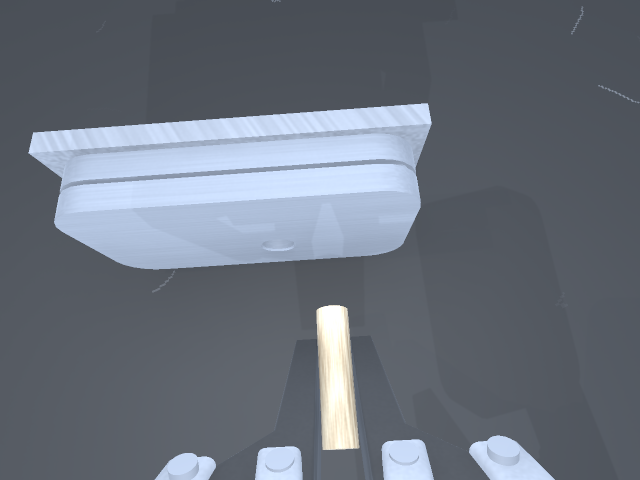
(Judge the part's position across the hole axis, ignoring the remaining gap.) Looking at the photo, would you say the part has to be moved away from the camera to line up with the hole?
No

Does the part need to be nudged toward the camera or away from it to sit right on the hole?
Toward it

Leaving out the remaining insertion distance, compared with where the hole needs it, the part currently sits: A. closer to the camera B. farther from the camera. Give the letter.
B

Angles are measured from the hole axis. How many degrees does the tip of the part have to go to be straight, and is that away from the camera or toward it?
9°, toward the camera

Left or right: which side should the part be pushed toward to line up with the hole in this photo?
left

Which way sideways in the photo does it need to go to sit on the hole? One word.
left

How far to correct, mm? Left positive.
14.7 mm
